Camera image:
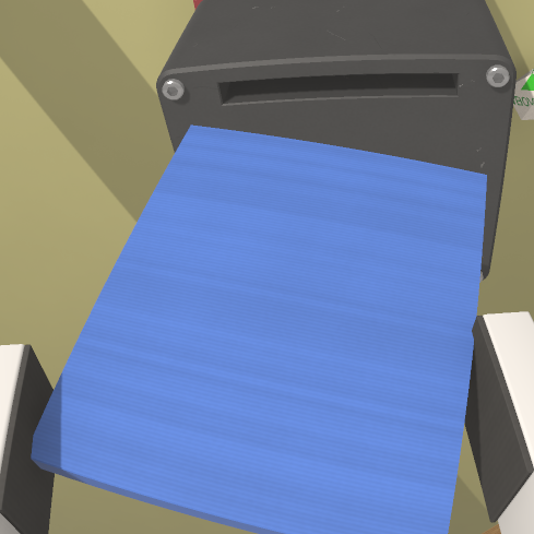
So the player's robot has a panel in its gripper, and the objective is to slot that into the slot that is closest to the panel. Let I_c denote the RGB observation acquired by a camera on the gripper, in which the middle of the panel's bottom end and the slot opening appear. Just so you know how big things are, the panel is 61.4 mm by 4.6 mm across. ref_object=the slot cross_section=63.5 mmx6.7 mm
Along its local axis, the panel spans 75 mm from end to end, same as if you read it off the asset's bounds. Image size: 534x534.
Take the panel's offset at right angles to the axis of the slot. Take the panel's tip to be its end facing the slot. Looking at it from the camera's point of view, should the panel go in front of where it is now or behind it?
behind

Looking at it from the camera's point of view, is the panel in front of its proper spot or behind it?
front

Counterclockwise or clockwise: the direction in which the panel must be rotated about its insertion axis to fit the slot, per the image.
counterclockwise

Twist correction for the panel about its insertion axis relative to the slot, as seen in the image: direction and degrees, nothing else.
counterclockwise 7.0°

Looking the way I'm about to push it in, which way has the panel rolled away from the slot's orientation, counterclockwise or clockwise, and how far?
Clockwise, 7.0°.

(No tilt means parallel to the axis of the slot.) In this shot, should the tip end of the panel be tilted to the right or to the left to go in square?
It should be tilted to the left.

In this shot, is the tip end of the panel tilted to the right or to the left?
It's tilted to the right.

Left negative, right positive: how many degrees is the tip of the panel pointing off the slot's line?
9.3°

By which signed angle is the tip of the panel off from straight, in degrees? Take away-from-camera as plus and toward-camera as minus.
-5.9°

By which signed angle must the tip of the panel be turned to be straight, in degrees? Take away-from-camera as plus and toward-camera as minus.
+5.9°
